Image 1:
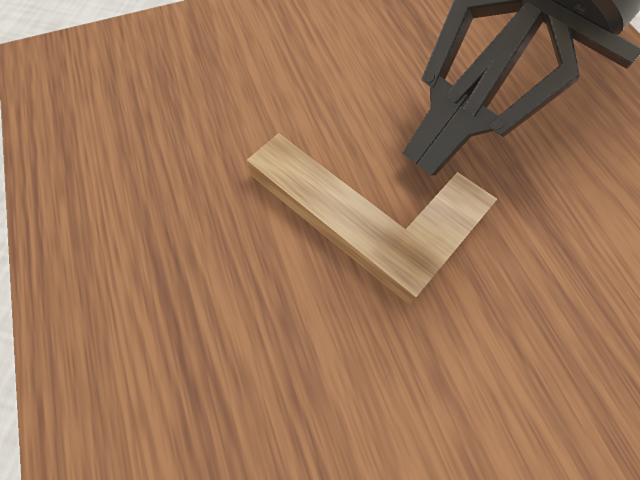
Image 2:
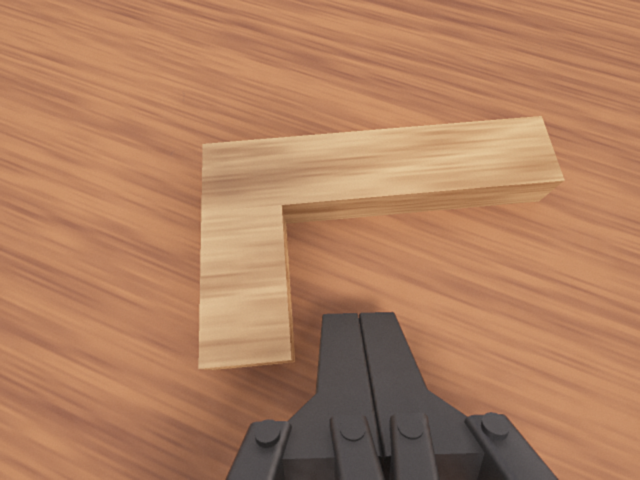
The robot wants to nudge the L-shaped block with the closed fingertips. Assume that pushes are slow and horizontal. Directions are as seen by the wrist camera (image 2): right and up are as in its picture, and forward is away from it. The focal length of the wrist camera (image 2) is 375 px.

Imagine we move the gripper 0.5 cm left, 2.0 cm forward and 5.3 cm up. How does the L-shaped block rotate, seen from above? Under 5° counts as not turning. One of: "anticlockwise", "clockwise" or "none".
none

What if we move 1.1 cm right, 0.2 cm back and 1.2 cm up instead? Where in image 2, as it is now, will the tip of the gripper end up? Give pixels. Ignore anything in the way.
[401, 286]
